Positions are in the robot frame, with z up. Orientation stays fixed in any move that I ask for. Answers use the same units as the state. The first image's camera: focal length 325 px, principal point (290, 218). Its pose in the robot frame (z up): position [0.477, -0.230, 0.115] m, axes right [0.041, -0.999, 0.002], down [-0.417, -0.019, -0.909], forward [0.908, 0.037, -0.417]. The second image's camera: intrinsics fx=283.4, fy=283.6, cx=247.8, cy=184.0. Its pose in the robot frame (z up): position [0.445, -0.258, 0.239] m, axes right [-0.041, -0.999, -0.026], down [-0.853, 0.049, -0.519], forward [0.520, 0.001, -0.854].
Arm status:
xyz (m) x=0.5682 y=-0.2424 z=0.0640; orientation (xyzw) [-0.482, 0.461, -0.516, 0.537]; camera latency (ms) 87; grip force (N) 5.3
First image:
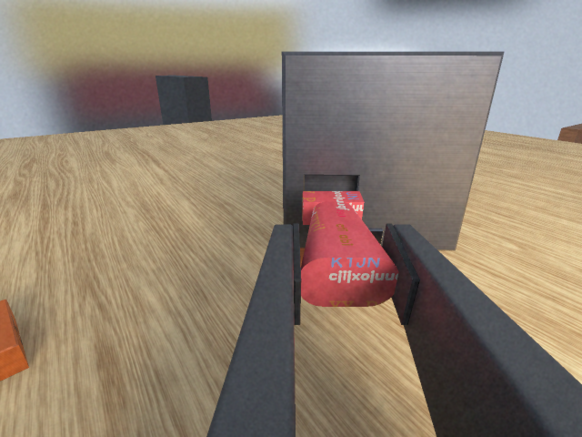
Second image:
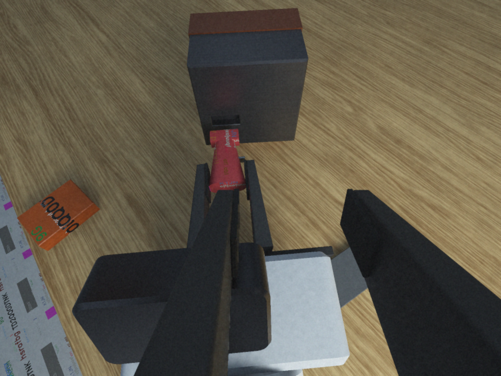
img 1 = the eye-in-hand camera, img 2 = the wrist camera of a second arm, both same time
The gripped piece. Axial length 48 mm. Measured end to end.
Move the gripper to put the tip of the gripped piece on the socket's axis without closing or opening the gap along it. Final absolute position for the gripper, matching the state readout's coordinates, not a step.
x=0.5682 y=-0.2435 z=0.0660
